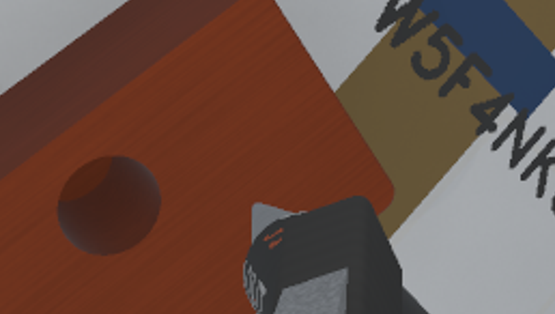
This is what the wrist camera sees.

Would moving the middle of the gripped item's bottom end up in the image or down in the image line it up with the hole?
down

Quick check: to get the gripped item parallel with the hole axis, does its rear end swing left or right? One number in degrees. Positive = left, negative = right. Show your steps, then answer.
Leading end at [257, 207]
10 mm back along its center line: [269, 224]
If it were straight, that would be at [284, 231]
The difference has a component of 13.7 px left
At about 6.86 px/mm, that's 13.7 / 6.86 = 2.0 mm
Its rear end leans asin(2.0 / 10) = 12° that way, so its leading end points right
=> -12

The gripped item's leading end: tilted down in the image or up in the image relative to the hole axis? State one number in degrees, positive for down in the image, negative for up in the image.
8

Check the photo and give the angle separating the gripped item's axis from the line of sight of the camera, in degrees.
16 deg

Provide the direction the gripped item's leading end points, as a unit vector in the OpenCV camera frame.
[-0.27, -0.21, 0.94]
